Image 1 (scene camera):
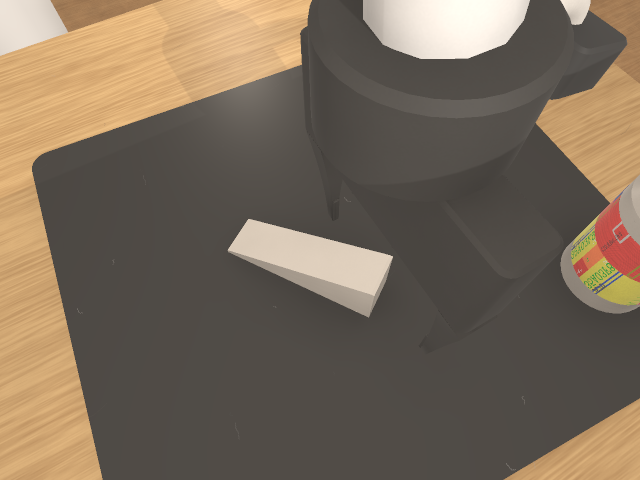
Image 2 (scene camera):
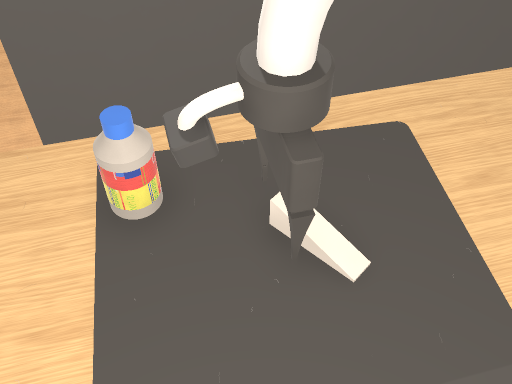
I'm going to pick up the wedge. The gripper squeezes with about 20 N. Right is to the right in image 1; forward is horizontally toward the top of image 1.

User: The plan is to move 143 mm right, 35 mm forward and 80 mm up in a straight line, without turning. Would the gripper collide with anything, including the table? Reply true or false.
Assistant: true
